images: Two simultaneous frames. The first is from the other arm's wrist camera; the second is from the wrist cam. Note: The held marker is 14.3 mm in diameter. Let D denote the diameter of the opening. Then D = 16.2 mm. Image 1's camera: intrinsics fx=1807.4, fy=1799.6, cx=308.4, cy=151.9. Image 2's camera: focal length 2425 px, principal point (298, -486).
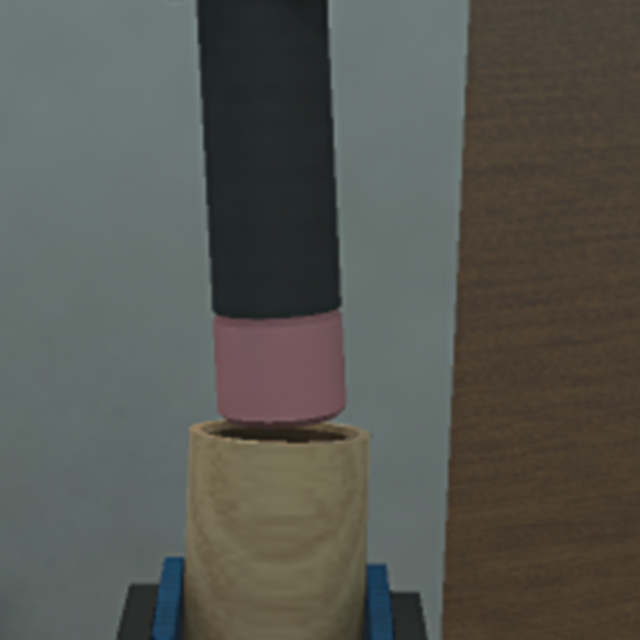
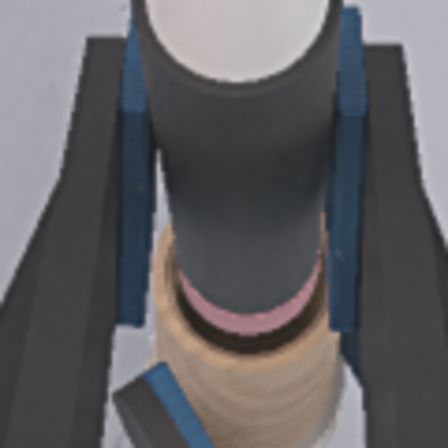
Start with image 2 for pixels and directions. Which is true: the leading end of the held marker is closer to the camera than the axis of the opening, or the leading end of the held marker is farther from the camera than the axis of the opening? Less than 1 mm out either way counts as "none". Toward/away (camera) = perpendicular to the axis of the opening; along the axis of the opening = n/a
none

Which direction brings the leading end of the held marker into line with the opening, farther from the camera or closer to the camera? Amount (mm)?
closer, 1 mm

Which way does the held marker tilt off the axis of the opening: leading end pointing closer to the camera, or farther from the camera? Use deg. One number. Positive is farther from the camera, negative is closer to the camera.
7

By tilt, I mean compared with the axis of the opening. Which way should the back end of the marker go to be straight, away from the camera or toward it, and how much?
Away from the camera, 7 degrees.

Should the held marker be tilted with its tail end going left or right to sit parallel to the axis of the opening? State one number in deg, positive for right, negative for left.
1

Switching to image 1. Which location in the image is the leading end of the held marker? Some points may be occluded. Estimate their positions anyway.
(282, 415)

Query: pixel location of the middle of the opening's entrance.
(280, 430)

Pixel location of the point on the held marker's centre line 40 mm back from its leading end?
(264, 56)

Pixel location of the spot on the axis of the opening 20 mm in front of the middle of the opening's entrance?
(286, 250)

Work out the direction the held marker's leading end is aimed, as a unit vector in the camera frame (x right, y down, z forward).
[0.05, 1.00, 0.08]

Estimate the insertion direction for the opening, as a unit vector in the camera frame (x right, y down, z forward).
[-0.03, 1.00, -0.02]

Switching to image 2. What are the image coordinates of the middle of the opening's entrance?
(249, 272)

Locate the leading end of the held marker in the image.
(249, 262)

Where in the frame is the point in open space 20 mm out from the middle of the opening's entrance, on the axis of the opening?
(252, 208)

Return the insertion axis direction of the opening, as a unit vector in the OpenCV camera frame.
[-0.03, 0.57, 0.82]

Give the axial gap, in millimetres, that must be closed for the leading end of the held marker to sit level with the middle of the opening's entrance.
2 mm

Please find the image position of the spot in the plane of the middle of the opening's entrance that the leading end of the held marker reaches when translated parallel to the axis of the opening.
(248, 267)

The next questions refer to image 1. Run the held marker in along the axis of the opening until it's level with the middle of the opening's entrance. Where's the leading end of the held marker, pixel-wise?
(281, 430)

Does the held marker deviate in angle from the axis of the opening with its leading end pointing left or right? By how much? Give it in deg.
right, 5 degrees

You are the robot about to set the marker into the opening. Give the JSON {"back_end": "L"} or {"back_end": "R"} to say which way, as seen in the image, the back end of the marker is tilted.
{"back_end": "L"}
